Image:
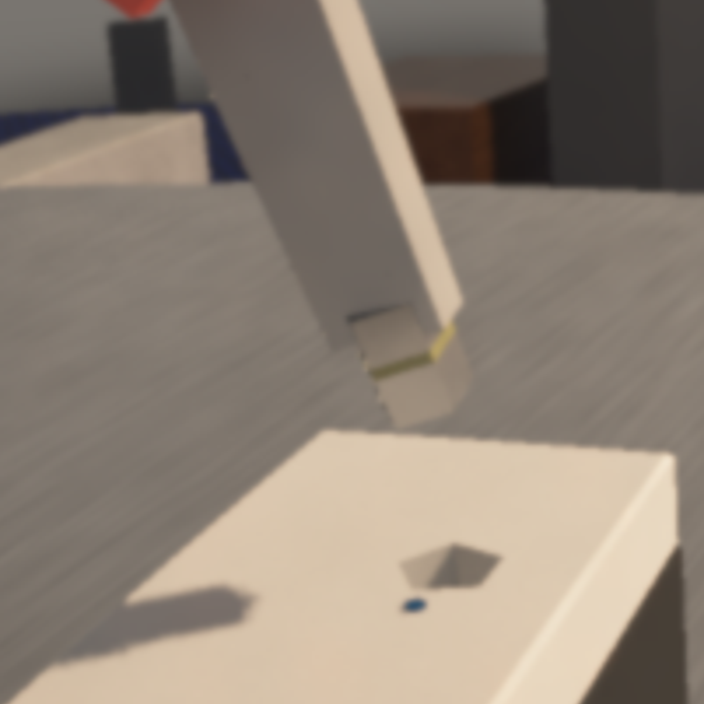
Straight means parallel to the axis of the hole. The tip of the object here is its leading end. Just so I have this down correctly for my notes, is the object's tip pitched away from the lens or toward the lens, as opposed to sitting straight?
Away
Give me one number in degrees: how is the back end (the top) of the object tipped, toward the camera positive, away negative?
+6°
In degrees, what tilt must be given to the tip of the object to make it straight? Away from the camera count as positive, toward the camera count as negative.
-6°
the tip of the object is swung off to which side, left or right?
right
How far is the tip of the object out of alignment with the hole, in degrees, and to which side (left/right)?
16 degrees, right
